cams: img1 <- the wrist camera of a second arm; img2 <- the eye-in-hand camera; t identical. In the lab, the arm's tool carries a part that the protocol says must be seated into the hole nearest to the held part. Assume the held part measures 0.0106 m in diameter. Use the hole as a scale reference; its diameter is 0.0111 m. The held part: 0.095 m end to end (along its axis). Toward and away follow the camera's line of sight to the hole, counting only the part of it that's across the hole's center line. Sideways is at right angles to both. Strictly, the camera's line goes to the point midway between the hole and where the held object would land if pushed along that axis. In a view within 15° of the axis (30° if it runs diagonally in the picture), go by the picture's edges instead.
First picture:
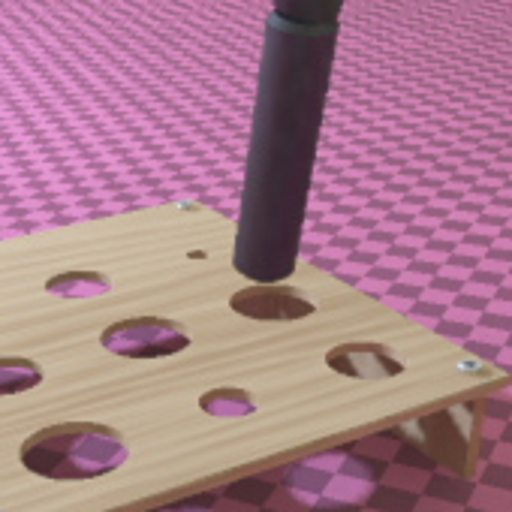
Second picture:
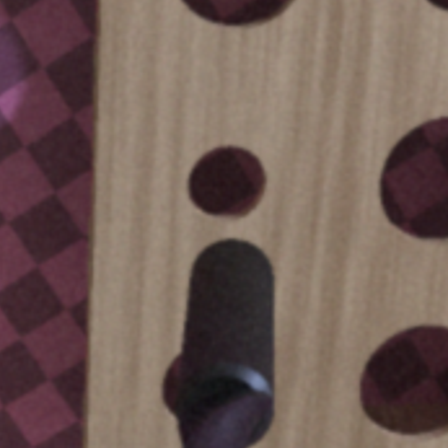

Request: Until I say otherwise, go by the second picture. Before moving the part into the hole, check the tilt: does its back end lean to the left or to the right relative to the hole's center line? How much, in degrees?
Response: left, 10 degrees

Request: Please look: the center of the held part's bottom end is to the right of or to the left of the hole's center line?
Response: left

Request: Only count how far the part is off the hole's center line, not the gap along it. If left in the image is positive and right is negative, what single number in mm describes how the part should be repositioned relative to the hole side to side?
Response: -5.2 mm

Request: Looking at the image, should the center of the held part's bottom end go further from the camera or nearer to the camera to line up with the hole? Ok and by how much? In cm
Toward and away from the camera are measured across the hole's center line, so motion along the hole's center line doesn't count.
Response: nearer, 0.15 cm

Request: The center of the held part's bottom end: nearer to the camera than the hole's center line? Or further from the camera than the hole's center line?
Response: further

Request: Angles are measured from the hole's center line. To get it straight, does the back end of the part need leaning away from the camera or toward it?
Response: Away from the camera

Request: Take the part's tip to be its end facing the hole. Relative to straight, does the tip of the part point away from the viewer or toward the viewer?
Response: away
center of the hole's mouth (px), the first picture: (228, 402)
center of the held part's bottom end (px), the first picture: (262, 269)
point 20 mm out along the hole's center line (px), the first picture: (230, 301)
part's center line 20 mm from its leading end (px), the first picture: (280, 160)
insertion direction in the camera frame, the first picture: [0.04, 0.86, 0.51]
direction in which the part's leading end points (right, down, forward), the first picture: [-0.05, 0.76, 0.65]
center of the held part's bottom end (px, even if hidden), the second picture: (231, 275)
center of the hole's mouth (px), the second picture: (226, 184)
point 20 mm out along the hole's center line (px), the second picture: (253, 229)
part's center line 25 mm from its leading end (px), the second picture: (227, 349)
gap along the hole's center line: 2.63 cm
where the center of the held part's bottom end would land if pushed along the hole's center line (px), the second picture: (198, 211)
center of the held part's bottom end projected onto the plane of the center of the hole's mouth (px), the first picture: (258, 405)

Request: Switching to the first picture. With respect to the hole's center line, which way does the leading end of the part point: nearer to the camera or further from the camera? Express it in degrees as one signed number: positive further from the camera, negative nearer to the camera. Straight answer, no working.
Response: 9

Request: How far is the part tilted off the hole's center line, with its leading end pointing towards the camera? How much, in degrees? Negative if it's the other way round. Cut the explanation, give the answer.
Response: -9
